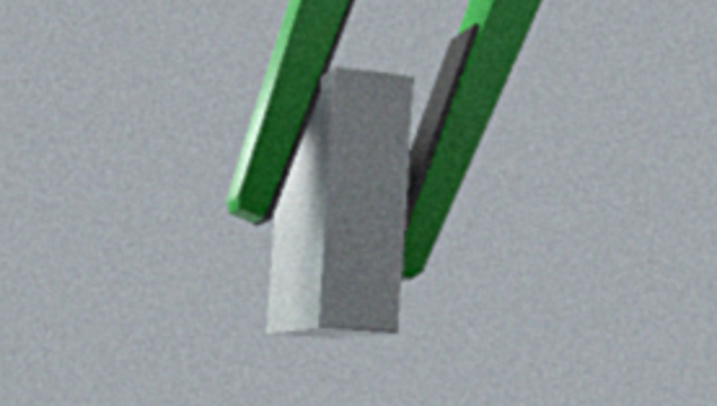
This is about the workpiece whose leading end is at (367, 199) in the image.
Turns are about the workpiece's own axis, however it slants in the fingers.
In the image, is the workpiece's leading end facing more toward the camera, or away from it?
Toward

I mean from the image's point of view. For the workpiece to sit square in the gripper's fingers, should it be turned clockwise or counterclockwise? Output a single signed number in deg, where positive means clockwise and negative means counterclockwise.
17
